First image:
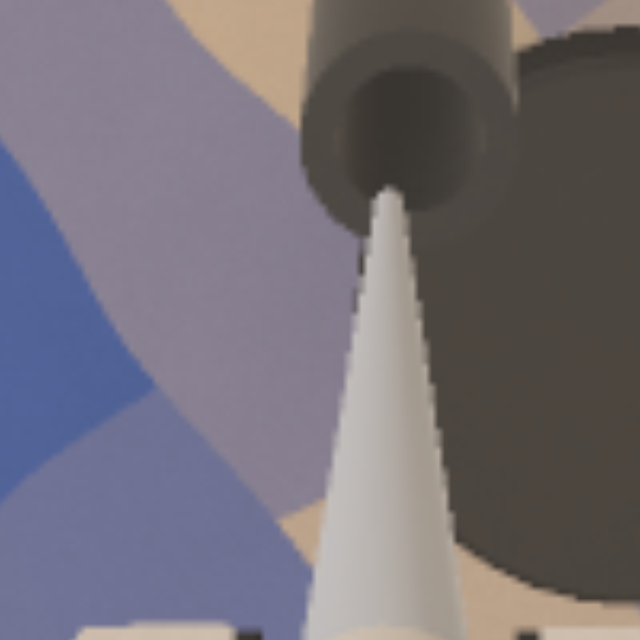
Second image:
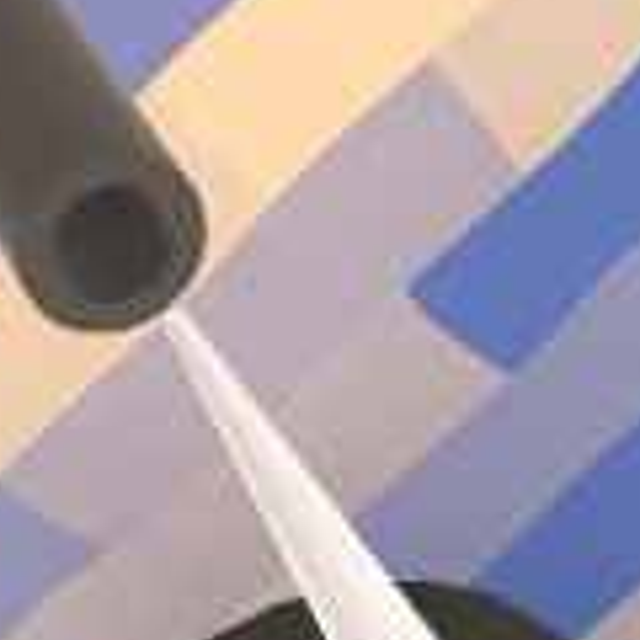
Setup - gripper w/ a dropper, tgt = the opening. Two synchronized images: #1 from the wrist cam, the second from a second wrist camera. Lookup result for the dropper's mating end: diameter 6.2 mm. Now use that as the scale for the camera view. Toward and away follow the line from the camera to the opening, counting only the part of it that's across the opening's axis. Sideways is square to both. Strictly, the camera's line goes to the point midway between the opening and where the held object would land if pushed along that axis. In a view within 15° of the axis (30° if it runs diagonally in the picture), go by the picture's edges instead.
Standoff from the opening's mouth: 10.1 mm
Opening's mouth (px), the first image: (409, 139)
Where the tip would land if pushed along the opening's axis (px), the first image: (390, 132)
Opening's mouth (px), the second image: (112, 245)
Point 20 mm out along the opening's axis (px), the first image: (408, 286)
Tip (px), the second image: (175, 319)
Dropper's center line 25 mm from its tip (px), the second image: (347, 590)
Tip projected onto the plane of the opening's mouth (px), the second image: (117, 228)
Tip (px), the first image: (389, 202)
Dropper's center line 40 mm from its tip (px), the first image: (386, 576)
